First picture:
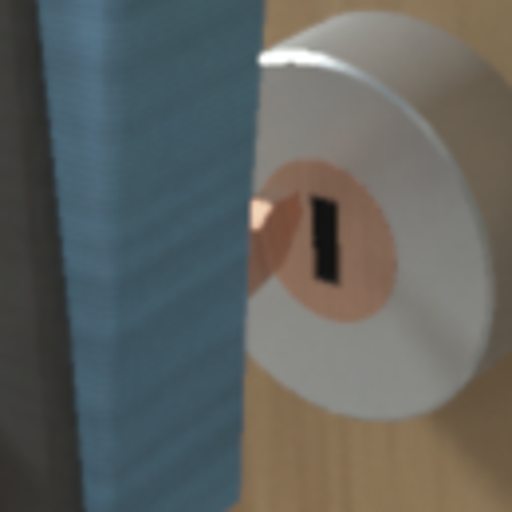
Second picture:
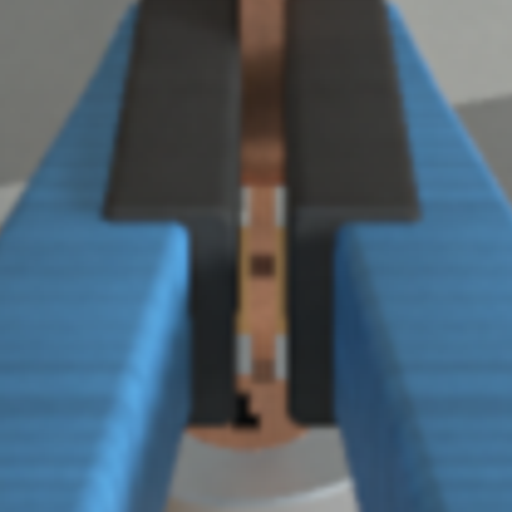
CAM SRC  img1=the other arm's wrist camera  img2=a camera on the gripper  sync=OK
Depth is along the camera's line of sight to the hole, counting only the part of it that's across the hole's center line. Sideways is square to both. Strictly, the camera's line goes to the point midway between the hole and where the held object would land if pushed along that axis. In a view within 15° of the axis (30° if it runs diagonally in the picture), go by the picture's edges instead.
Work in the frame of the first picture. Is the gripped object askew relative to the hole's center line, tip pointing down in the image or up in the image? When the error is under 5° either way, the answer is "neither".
up
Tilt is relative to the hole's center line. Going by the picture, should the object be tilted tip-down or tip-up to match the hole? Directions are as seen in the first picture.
tip-down
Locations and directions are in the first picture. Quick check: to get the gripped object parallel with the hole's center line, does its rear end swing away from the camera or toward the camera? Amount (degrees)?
8° toward
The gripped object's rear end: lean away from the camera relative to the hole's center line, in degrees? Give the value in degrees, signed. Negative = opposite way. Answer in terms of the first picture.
8
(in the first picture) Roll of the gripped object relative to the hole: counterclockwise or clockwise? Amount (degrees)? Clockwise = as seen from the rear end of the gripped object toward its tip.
0°
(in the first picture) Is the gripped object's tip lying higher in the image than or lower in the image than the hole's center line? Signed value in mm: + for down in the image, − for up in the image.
-4
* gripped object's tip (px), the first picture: (288,198)
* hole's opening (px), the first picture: (325,240)
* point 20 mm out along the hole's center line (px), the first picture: (145,357)
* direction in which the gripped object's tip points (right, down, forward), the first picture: [0.57, -0.41, 0.71]
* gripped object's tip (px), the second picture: (263,411)
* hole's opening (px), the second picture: (246,411)
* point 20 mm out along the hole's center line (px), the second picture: (245,202)
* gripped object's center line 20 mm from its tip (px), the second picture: (262,178)
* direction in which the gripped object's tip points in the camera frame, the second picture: [0.00, 0.98, 0.17]
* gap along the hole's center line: 2 mm
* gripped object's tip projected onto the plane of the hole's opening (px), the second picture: (263,434)
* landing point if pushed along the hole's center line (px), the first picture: (307,187)
